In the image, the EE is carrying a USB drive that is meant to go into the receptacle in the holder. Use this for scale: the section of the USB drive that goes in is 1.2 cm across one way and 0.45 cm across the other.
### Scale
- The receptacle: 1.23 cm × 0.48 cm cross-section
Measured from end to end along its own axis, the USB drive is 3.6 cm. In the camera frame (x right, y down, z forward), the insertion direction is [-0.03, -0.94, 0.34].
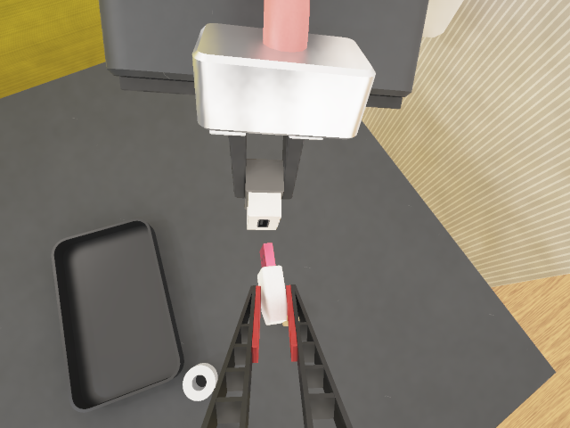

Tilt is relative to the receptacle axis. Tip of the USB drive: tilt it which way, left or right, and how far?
7° to the right
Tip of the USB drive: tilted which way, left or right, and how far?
7° to the left
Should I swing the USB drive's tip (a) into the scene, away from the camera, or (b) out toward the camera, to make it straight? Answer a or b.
b
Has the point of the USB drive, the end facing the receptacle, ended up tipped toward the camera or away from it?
Away from it
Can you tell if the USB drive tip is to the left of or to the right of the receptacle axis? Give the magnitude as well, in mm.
right, 1.2 mm
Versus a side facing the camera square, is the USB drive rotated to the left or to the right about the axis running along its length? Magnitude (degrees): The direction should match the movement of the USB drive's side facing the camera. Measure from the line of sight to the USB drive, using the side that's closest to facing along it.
right, 13°
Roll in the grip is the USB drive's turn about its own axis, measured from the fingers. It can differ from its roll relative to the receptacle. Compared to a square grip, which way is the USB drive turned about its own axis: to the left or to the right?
right
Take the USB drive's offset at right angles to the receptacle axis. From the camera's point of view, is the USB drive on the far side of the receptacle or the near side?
The near side
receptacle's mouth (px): [263, 223]
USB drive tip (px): [265, 247]
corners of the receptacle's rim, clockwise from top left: [259, 219], [268, 220], [266, 226], [258, 226]
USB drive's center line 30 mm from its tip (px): [274, 308]
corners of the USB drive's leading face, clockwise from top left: [263, 243], [272, 242], [267, 250], [259, 251]
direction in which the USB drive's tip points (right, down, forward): [-0.15, -0.91, 0.40]
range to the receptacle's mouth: 17.6 cm
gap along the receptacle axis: 16.0 mm
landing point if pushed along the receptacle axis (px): [265, 216]
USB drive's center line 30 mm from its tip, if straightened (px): [266, 309]
